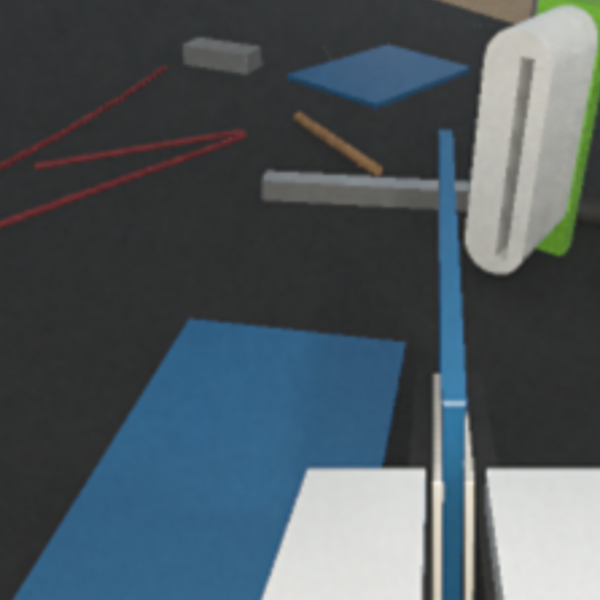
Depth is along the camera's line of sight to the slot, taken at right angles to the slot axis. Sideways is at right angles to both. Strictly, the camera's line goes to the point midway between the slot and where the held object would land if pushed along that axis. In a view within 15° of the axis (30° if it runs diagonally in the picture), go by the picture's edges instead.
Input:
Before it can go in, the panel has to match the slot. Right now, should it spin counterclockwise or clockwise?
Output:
clockwise
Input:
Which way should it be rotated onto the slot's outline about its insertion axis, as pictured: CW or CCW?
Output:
CW
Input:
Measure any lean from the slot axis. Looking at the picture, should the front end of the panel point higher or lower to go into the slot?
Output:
lower
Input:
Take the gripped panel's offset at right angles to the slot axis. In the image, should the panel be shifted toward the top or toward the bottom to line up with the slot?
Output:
Toward the top
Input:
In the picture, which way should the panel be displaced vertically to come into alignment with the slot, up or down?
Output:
Up
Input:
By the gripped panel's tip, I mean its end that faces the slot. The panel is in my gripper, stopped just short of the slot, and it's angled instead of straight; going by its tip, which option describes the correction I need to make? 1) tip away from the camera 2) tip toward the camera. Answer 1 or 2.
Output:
2
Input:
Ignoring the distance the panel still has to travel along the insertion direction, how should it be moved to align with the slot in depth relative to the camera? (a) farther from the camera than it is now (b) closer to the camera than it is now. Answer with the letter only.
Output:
b
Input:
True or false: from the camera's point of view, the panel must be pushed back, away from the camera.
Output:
False
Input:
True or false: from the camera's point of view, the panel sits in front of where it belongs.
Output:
False
